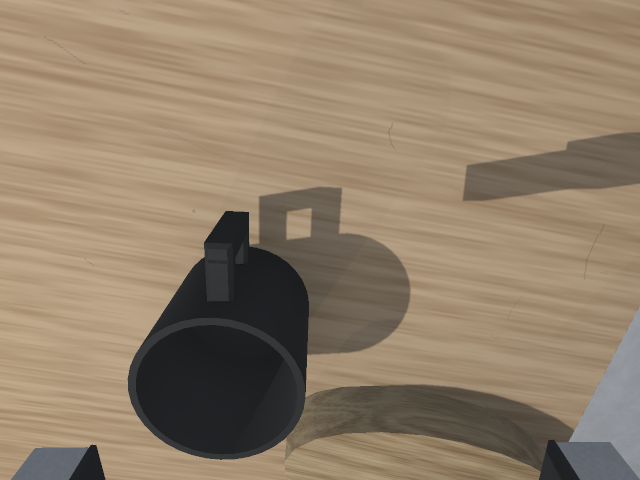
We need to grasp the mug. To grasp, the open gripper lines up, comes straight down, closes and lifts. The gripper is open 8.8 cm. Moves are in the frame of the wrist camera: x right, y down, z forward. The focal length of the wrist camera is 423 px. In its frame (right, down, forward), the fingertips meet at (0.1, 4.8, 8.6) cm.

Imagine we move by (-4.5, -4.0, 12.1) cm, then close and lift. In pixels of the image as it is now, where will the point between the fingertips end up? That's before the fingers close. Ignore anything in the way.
(229, 255)

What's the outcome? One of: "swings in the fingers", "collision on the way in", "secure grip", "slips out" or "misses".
secure grip
